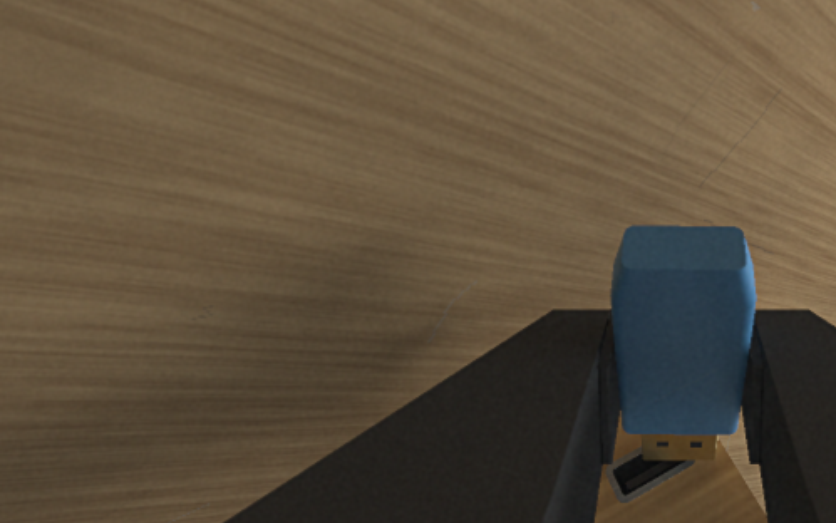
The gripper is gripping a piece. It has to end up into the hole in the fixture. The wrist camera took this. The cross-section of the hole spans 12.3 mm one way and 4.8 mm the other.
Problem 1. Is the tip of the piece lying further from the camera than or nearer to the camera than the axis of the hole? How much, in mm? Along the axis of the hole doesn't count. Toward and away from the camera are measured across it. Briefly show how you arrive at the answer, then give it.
Tip at x=678, y=447, hole at x=651, y=464
Gap along the axis ≈ 2.2 mm
Pushed straight in, it lands at x=679, y=453
Its miss has a component of 9.7 px further from the camera
Scale that way ≈ 6.06 px/mm
Offset = 9.7 / 6.06 = 1.6 mm
So: Further, 1.6 mm
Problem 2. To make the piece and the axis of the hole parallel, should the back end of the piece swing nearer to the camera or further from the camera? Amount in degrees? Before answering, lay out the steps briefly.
If it were straight, the piece would be seen about 23° from end-on
It's seen about 26° from end-on
Its back end leans 26 - 23 = 3° further from the camera, so its tip points nearer to the camera
So: Nearer, 3°
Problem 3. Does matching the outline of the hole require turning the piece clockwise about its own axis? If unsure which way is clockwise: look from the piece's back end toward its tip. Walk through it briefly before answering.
Across its tip, its midline runs from x=642, y=447 to x=715, y=447
Matched to the hole, that would run from x=646, y=465 to x=709, y=430
So it's rolled about 30° clockwise
So: No
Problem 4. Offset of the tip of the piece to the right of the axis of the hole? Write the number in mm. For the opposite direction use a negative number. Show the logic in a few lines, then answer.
Tip at x=678, y=447, hole at x=651, y=464
Gap along the axis ≈ 2.2 mm
Pushed straight in, it lands at x=679, y=453
Its miss has a component of 28.3 px to the right
Scale that way ≈ 5.98 px/mm
Offset = 28.3 / 5.98 = 4.7 mm
So: +4.7
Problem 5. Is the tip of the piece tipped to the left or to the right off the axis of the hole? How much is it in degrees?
Left, 1°
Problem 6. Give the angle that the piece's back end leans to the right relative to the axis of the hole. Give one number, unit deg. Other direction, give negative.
+1
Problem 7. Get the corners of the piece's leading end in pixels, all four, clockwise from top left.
x=643, y=434, x=714, y=434, x=715, y=461, x=642, y=460
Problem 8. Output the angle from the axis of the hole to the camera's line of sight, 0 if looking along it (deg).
22°
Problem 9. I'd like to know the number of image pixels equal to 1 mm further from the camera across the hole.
6.1
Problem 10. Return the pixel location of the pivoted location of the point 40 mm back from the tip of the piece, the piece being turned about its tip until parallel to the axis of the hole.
x=678, y=306
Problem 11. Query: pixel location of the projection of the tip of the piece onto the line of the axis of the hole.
x=650, y=458
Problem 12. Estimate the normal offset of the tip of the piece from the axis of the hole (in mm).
5.0 mm
